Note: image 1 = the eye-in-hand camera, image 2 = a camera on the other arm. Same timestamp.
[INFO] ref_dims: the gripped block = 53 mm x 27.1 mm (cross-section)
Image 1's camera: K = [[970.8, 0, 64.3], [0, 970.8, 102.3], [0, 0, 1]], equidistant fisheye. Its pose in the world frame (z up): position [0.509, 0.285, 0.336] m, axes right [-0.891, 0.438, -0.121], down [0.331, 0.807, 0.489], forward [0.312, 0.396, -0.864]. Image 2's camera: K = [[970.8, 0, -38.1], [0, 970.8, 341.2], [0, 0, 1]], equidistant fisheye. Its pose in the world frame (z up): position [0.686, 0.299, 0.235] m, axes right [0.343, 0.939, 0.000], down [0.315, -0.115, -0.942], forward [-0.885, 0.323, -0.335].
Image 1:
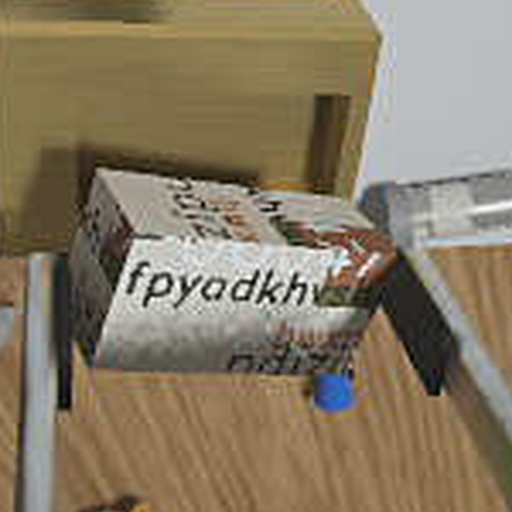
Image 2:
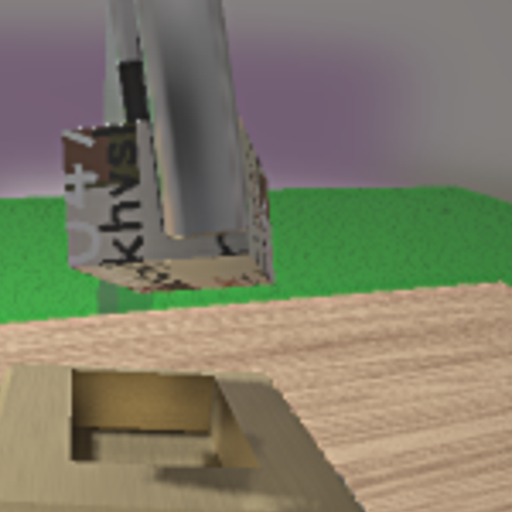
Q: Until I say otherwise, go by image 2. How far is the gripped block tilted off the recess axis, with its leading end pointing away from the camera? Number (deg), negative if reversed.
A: -15
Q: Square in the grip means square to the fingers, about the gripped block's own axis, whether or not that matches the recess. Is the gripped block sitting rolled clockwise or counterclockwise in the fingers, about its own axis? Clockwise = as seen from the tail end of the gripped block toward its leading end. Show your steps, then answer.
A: Across its leading end, its midline runs from (110, 282) to (264, 271)
Square in the fingers, that would run from (108, 280) to (263, 273)
So it's rolled about 15° clockwise
Answer: Clockwise
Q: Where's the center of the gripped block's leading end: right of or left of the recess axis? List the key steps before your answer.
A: Leading end at (186, 277), recess at (153, 411)
Gap along the axis ≈ 25.5 mm
Pushed straight in, it lands at (176, 418)
Its miss has a component of 24.0 px right
Scale that way ≈ 5.51 px/mm
Offset = 24.0 / 5.51 = 4.4 mm
Answer: Right
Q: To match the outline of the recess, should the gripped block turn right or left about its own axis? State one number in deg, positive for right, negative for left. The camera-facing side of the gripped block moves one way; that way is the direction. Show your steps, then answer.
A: Across its leading end, its midline runs from (110, 282) to (264, 271)
Matched to the recess, that would run from (108, 280) to (262, 274)
So it's rolled about 16° left
Answer: 16
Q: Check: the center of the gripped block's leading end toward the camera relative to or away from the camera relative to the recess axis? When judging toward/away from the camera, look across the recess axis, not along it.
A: Toward
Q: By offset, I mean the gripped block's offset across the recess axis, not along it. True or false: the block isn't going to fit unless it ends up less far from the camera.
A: False
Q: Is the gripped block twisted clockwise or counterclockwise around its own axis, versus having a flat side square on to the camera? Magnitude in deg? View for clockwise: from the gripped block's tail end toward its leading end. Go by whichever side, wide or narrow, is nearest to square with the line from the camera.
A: Clockwise, 9 degrees
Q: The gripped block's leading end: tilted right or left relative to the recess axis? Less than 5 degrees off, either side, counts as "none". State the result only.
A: Right
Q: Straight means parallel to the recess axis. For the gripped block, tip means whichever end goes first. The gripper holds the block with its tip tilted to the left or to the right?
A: The tip is tilted to the right.
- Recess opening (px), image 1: (211, 156)
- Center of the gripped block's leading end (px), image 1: (207, 247)
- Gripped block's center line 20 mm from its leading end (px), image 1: (250, 308)
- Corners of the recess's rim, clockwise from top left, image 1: (77, 91), (351, 94), (330, 213), (76, 213)
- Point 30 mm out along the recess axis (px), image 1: (230, 245)
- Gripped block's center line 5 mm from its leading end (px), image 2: (184, 248)
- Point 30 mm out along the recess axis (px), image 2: (163, 247)
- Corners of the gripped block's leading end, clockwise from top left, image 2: (69, 267), (249, 254), (274, 284), (141, 293)
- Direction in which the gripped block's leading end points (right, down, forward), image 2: [0.04, 1.00, -0.04]
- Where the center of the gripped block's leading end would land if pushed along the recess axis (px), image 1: (193, 172)
